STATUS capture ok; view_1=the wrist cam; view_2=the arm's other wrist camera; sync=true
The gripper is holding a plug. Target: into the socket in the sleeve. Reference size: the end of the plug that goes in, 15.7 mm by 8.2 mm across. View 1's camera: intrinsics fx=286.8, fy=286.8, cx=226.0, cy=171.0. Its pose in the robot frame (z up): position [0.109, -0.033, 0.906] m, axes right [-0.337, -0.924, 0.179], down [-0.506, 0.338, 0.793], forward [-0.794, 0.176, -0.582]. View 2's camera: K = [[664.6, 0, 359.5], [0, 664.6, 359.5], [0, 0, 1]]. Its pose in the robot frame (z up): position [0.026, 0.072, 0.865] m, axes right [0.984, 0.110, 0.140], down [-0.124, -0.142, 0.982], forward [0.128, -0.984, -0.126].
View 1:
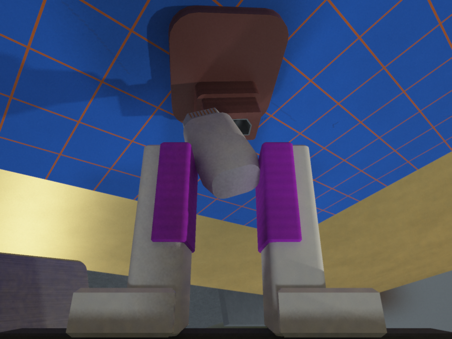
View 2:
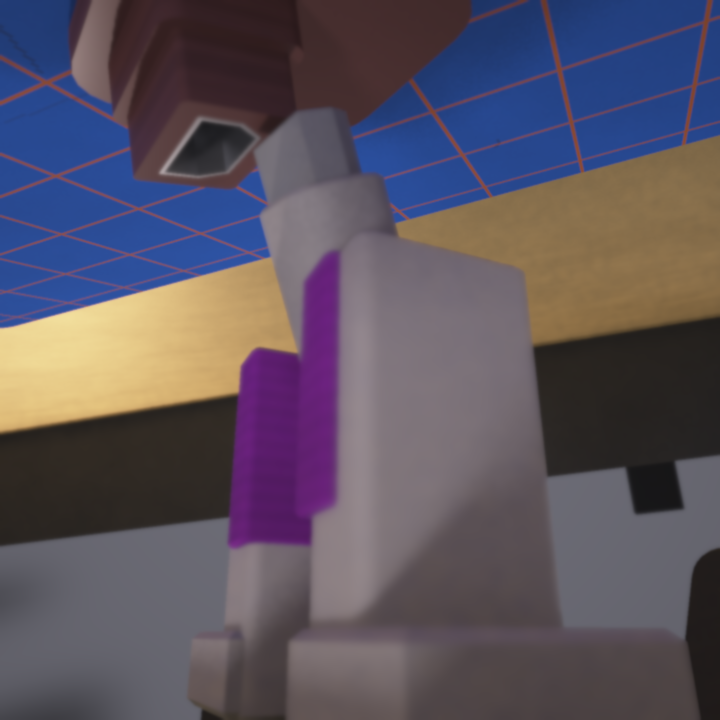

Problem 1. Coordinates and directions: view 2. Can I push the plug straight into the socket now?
No. Tilt the plug's tail end 8° left and 13° toward the camera, pivoting on its tip. Turn it 7° clockwise, as seen from its tail end. Shift the plug 0.0125 m left and 0.0085 m away from the camera. Then guide it straight in.
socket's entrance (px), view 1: [231, 127]
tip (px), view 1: [202, 119]
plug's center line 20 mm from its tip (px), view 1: [217, 147]
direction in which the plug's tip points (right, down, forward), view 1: [-0.33, -0.61, 0.72]
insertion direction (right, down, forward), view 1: [-0.18, -0.79, 0.58]
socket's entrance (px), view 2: [211, 151]
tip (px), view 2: [300, 127]
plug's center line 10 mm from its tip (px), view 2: [320, 201]
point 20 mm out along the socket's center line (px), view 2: [227, 286]
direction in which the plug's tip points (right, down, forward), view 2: [-0.26, -0.96, -0.12]
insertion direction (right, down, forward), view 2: [-0.14, -0.98, 0.13]
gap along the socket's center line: 0.0018 m
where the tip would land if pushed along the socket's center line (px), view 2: [298, 114]
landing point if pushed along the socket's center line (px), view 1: [201, 116]
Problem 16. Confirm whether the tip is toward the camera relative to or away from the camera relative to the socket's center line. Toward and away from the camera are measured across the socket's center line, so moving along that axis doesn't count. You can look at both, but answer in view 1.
toward
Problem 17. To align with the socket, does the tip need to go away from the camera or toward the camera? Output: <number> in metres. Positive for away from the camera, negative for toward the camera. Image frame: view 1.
0.0103
